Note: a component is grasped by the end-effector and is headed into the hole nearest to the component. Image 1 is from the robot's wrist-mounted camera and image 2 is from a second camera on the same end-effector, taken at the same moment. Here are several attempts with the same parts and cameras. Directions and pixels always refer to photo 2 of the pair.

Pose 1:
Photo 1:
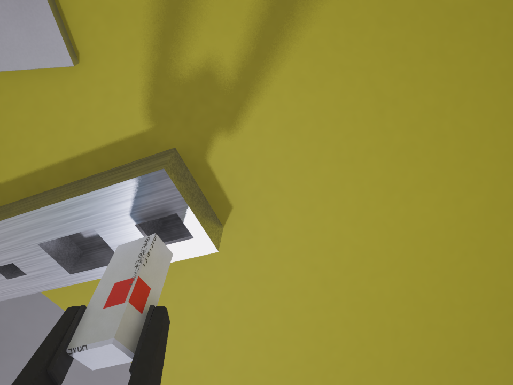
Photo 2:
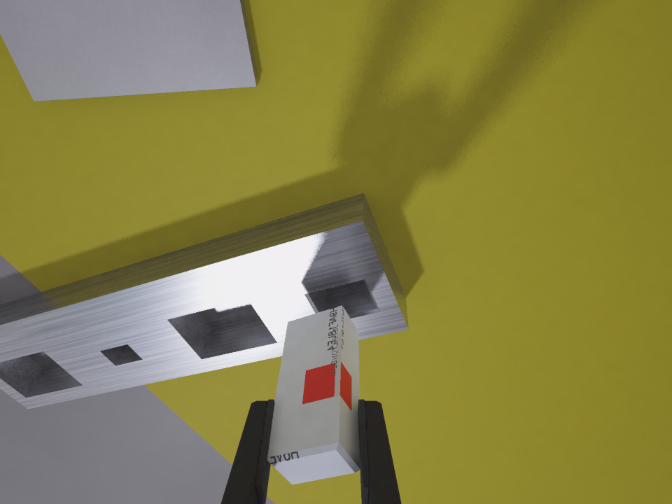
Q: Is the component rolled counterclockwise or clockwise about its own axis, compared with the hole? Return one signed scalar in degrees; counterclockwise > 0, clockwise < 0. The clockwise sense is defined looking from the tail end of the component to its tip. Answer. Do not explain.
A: 3
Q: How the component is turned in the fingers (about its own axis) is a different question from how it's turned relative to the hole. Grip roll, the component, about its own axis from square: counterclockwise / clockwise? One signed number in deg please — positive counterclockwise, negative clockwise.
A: 24
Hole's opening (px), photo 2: (342, 303)
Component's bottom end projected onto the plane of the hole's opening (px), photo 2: (325, 306)
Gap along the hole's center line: 9 mm

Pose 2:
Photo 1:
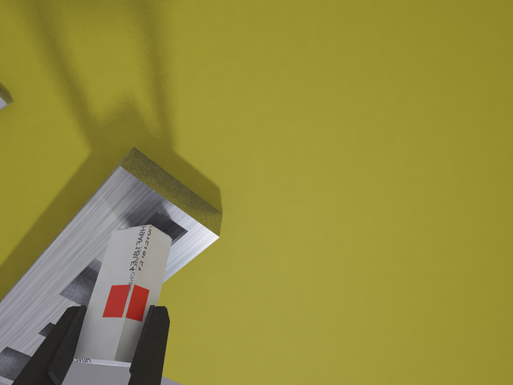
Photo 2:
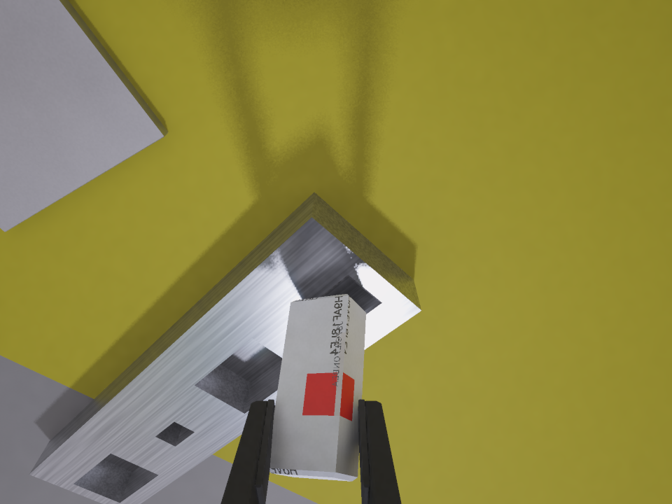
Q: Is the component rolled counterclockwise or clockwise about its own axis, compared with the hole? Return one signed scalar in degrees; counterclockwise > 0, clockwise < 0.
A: -21
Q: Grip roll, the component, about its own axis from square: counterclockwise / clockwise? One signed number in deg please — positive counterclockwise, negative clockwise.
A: 25
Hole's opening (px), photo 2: (340, 307)
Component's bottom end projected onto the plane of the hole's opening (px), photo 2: (329, 295)
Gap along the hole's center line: 5 mm

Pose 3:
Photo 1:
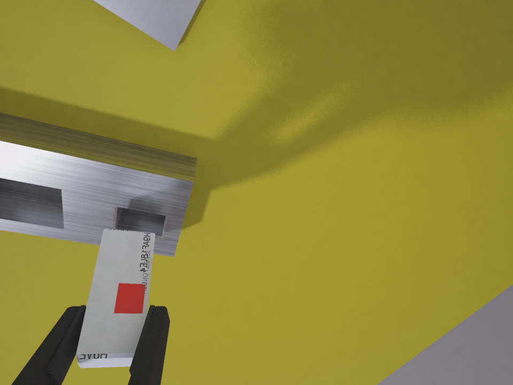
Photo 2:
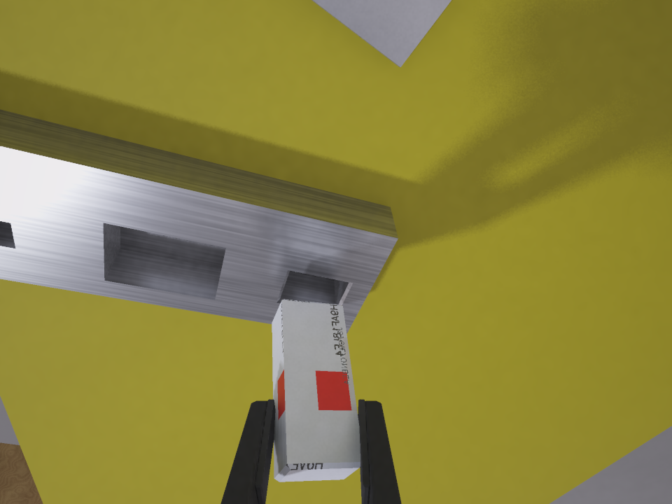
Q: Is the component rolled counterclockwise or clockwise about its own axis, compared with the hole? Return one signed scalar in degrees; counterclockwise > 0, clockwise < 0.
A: 0
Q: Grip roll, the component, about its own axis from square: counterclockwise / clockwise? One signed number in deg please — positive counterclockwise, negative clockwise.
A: -19
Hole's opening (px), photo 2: (314, 293)
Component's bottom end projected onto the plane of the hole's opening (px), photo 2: (306, 292)
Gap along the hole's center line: 9 mm

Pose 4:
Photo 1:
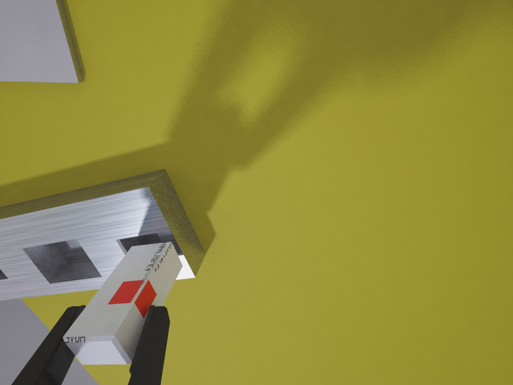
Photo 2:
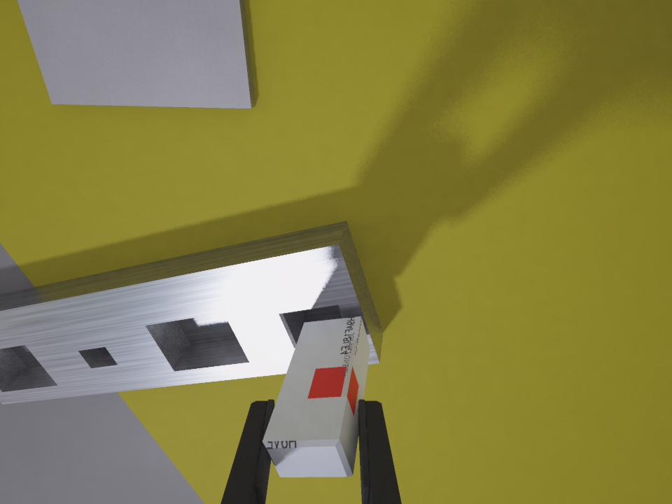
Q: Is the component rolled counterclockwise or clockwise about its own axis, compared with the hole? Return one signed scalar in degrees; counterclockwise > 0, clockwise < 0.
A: -3
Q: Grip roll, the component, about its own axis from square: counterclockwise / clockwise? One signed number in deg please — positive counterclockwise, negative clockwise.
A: 15
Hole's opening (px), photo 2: (315, 327)
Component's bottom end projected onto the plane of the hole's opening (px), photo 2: (339, 327)
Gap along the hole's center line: 3 mm

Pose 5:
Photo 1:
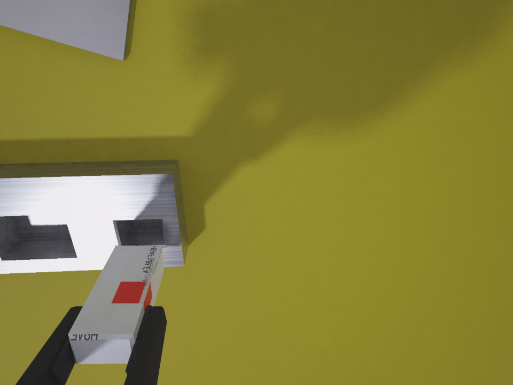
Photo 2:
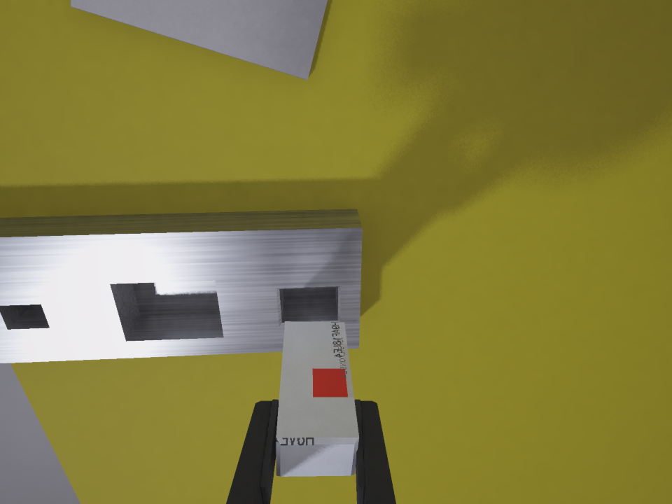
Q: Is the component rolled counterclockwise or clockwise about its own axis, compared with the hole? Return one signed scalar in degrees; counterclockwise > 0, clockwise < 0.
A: -4
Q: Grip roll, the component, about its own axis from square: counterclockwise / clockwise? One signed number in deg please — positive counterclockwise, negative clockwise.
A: -4
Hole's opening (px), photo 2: (309, 306)
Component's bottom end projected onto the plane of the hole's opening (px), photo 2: (313, 321)
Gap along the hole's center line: 9 mm

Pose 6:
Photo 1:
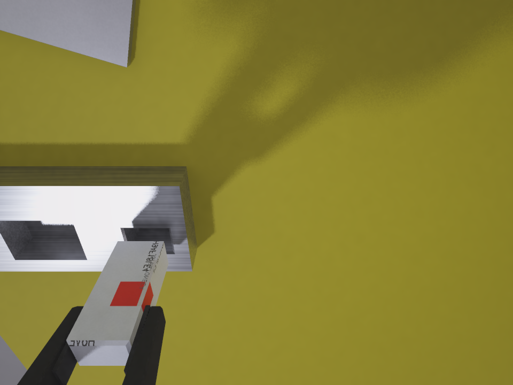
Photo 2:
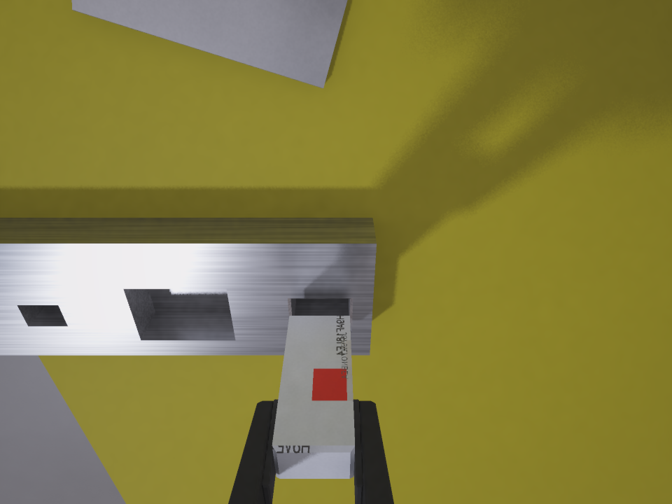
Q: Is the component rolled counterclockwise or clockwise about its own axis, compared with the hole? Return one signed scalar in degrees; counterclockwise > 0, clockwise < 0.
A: 0
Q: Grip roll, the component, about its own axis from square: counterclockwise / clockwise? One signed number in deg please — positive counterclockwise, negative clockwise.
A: 0
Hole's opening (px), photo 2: (320, 315)
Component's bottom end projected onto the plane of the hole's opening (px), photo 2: (320, 315)
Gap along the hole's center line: 7 mm
